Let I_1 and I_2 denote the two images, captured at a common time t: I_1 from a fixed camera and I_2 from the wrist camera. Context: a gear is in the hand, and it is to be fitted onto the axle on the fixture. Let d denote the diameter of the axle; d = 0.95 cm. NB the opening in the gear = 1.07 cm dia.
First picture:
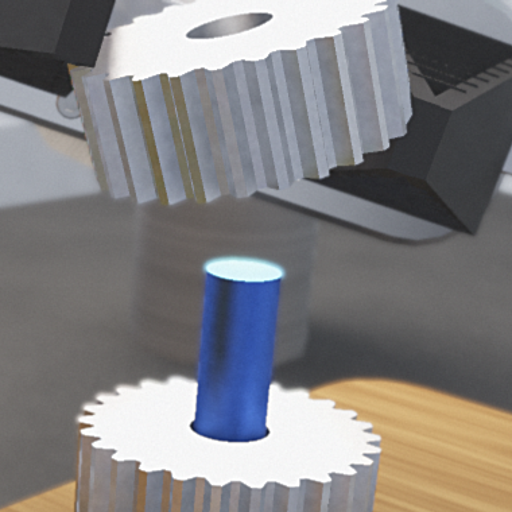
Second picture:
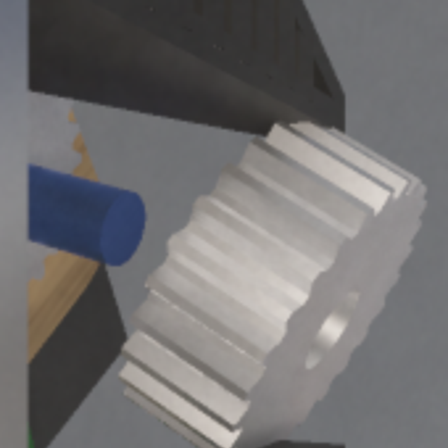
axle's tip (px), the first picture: (244, 270)
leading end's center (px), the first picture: (252, 145)
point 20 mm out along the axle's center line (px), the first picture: (258, 108)
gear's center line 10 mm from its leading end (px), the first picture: (236, 64)
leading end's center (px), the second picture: (230, 262)
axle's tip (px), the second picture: (123, 229)
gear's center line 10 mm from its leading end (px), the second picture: (299, 307)
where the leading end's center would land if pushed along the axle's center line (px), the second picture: (119, 230)
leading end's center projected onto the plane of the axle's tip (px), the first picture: (241, 268)

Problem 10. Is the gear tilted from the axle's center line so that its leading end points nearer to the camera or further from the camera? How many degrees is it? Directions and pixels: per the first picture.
further, 6°

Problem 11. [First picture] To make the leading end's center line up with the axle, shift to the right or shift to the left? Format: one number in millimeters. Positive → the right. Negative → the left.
0

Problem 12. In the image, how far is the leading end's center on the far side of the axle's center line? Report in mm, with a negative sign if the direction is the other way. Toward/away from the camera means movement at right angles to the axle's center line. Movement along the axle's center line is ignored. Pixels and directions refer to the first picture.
1

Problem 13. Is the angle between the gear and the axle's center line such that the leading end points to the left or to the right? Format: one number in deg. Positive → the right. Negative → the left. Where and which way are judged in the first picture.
16

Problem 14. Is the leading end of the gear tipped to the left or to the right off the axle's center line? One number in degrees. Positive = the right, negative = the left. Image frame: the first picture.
16

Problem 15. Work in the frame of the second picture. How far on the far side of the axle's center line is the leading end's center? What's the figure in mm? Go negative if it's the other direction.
-1
